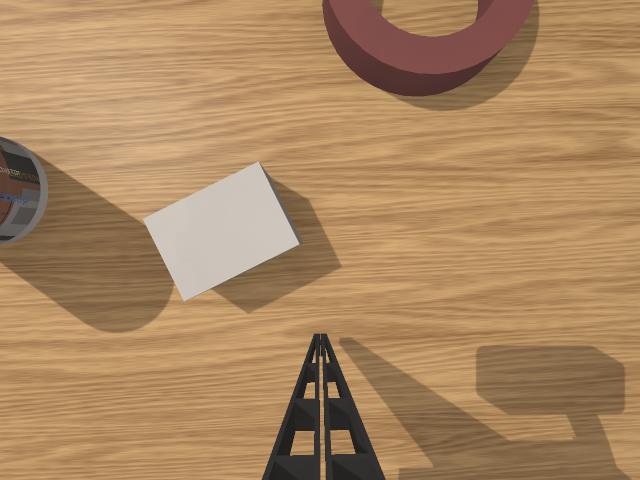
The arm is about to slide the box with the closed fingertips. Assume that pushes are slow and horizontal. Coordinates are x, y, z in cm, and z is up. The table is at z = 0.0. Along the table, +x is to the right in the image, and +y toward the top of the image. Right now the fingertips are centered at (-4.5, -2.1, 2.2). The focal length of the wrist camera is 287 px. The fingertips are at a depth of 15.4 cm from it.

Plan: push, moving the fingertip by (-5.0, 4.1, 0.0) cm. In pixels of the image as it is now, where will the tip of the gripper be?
(227, 259)

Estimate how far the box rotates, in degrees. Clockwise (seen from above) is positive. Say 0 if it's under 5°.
16

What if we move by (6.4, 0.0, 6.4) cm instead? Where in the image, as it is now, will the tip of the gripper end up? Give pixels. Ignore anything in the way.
(525, 406)

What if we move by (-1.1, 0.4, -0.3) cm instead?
(299, 327)

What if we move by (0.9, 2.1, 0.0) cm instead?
(337, 298)

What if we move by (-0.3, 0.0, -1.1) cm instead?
(315, 330)
